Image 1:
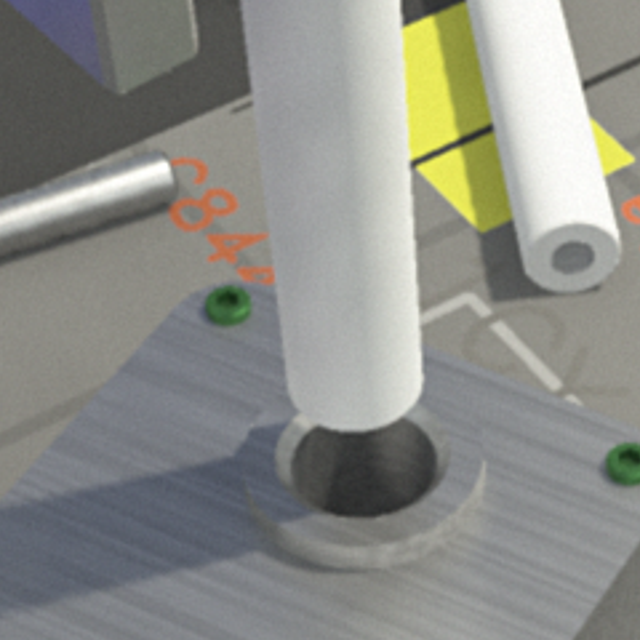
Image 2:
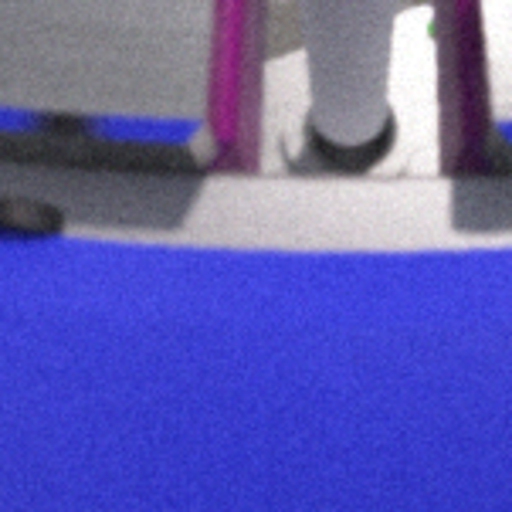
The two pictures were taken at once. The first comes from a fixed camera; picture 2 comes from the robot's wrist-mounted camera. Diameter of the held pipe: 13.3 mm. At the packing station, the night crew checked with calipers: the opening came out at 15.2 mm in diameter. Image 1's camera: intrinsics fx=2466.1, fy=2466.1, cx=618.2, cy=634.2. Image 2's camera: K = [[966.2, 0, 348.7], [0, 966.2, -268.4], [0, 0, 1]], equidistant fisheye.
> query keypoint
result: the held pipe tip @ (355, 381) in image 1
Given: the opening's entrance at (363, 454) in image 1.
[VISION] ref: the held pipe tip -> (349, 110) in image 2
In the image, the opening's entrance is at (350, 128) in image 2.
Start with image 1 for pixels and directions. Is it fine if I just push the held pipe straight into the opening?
Yes. It's lined up and straight, so slide it straight in.
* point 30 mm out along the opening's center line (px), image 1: (339, 236)
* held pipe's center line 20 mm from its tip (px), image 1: (341, 233)
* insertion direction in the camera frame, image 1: [-0.01, 0.62, 0.79]
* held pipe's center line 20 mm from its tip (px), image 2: (349, 70)
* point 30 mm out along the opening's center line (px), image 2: (346, 71)
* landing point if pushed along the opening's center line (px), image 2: (350, 128)
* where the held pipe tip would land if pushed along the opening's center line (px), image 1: (363, 454)
